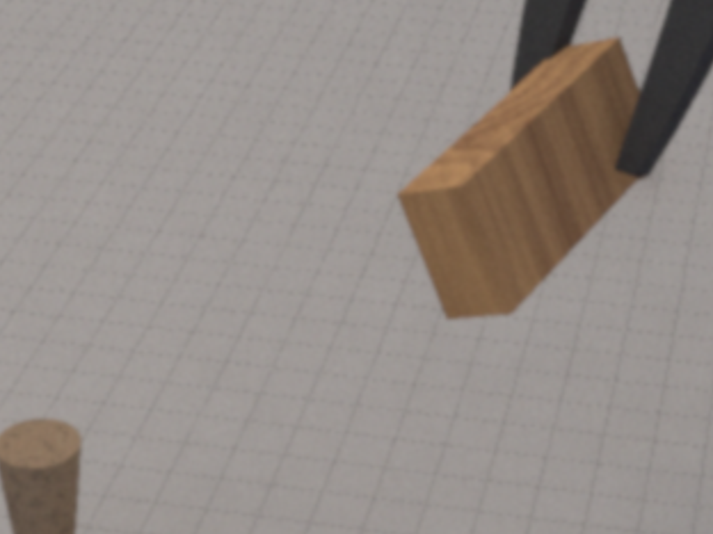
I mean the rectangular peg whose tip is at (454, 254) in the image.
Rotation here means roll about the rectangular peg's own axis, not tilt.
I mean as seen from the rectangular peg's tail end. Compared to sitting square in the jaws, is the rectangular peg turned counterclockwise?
no
